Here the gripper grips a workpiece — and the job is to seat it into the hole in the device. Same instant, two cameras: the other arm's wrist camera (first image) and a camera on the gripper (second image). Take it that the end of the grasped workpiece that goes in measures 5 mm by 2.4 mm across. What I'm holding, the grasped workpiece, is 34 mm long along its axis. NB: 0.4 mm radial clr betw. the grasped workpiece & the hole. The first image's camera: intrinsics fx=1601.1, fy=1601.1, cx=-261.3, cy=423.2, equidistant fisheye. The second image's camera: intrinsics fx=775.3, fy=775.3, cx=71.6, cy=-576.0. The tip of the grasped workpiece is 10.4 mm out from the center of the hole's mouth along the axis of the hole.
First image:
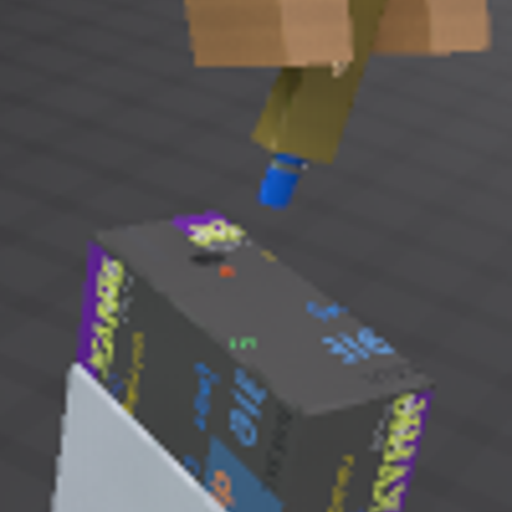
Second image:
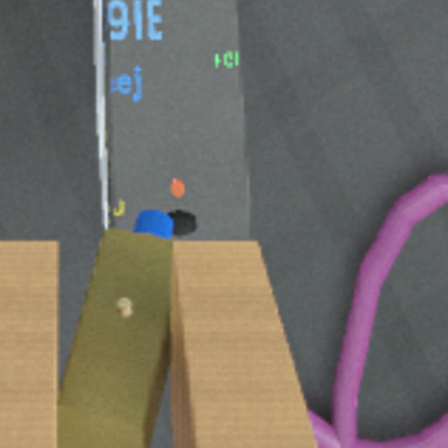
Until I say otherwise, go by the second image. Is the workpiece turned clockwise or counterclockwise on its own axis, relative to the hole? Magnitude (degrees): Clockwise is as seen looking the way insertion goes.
Clockwise, 1°
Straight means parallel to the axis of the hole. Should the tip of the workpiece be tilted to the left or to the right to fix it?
The tip should be tilted to the left.
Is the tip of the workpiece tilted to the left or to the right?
The tip is tilted to the right.
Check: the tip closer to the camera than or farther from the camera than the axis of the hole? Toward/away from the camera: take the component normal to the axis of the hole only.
Closer
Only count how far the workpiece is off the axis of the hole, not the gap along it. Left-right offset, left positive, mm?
3.3 mm
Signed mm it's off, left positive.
3.3 mm
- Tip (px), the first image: (271, 203)
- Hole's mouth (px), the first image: (208, 258)
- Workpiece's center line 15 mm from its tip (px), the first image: (312, 98)
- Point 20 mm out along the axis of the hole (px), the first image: (227, 121)
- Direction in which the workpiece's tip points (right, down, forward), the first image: [-0.25, 0.85, 0.46]
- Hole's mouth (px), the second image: (179, 223)
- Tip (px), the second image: (155, 220)
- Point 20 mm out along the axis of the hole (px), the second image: (200, 331)
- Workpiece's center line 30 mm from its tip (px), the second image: (105, 409)
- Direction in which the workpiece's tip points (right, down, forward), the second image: [0.27, 0.29, 0.92]
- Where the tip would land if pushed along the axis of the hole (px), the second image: (148, 173)
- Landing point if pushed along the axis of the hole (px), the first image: (260, 274)
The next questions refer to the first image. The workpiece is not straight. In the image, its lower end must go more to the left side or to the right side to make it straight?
right
